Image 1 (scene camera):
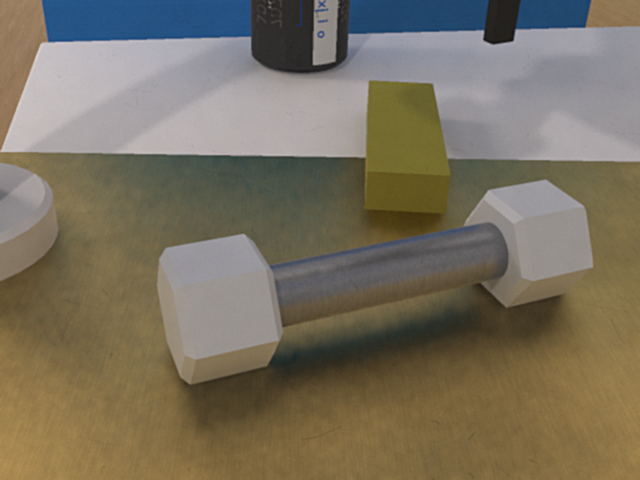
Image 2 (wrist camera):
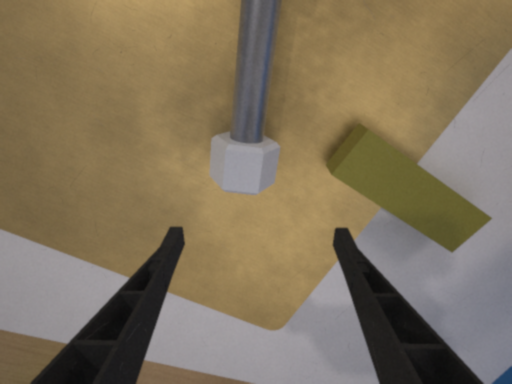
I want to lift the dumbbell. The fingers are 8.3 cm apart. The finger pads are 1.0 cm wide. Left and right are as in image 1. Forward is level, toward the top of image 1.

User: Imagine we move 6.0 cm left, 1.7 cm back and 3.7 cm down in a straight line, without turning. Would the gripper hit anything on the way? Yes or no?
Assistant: No
